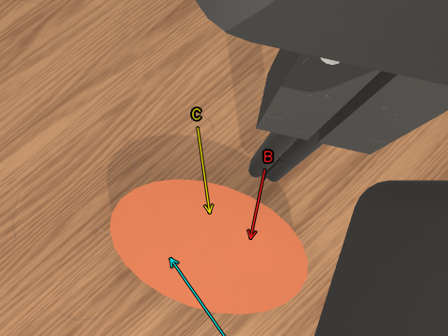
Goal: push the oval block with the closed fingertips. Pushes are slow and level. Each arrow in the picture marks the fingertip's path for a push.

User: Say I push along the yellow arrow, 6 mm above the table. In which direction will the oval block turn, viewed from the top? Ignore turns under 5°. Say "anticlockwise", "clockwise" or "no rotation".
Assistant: no rotation
